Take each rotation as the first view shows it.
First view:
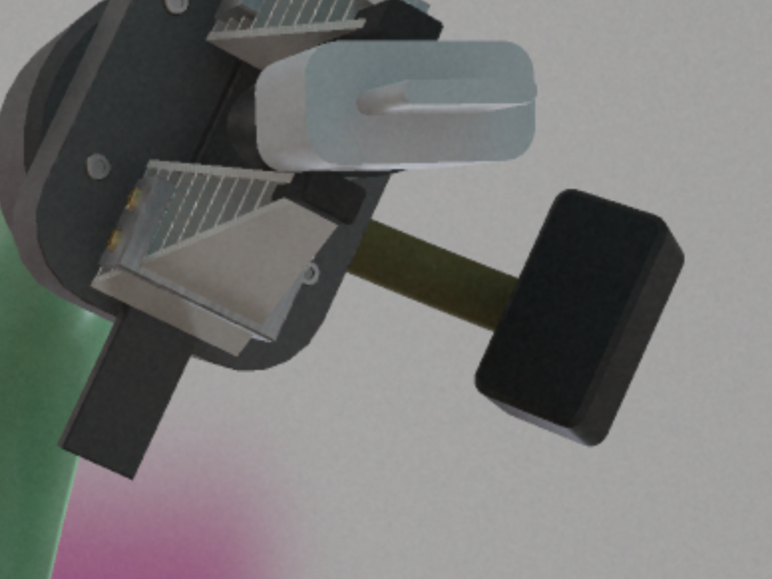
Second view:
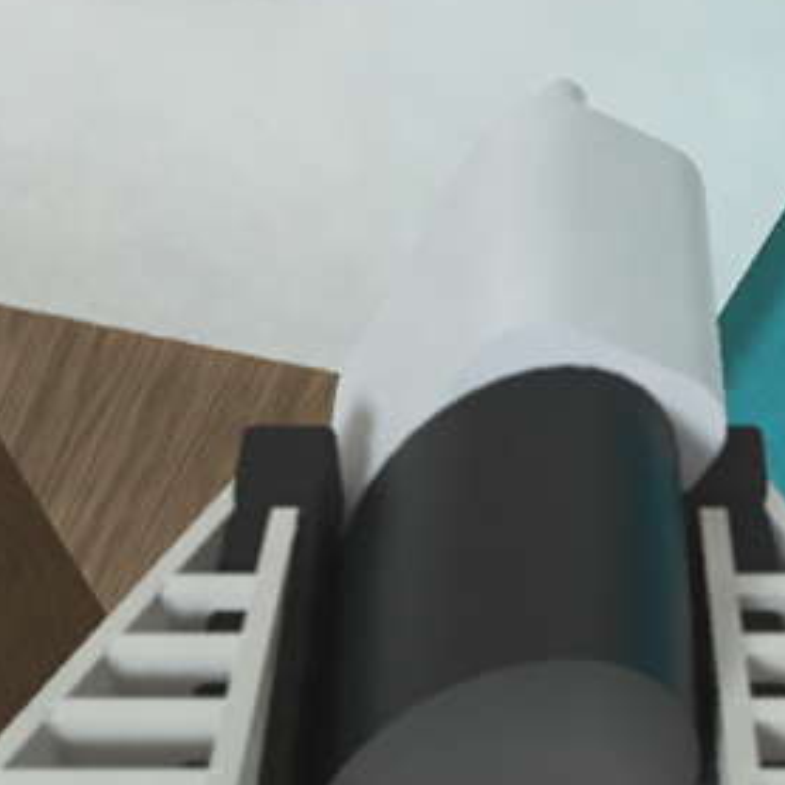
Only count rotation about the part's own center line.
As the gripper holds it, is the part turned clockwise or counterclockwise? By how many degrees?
28° counterclockwise
